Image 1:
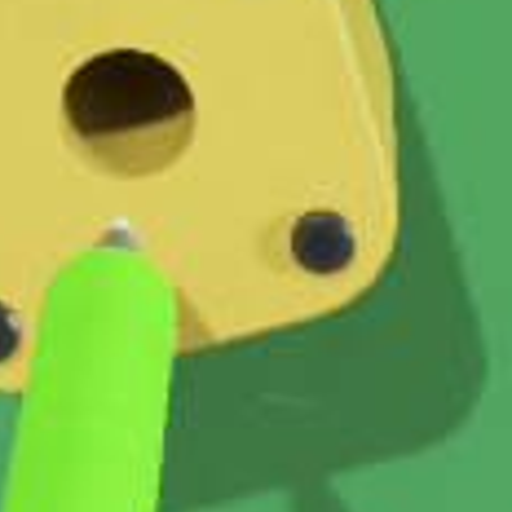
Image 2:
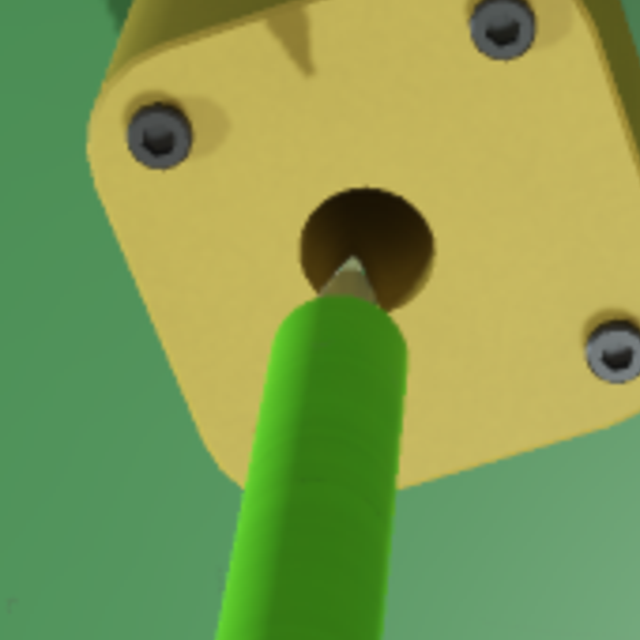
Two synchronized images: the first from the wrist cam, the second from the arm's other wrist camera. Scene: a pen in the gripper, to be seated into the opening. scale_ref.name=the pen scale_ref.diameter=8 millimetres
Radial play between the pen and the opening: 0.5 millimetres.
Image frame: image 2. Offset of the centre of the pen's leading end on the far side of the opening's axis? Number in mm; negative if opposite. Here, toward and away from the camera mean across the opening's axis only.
-3
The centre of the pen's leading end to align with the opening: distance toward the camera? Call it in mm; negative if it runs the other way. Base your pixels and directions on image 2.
-3
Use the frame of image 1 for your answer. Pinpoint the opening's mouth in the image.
[127, 114]
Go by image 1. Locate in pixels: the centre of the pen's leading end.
[121, 223]
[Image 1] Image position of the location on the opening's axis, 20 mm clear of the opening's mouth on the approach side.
[110, 223]
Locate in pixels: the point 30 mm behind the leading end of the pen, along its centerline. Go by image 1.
[93, 415]
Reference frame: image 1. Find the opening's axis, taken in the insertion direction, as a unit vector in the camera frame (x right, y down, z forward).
[0.00, -0.42, 0.91]
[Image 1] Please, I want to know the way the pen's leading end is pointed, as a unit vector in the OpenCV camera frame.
[0.00, -0.42, 0.91]
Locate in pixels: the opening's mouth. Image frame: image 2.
[367, 251]
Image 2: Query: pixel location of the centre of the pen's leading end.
[353, 264]
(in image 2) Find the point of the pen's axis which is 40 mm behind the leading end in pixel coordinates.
[311, 560]
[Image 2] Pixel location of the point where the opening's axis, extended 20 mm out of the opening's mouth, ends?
[350, 376]
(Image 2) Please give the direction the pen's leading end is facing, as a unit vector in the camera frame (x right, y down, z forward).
[-0.01, -0.46, 0.89]
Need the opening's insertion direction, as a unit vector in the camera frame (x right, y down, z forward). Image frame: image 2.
[-0.01, -0.46, 0.89]
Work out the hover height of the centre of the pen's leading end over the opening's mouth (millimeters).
11 mm
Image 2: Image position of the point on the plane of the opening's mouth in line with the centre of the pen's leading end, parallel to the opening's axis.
[362, 201]
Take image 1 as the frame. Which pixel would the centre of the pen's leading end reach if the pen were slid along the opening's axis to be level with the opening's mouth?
[130, 164]
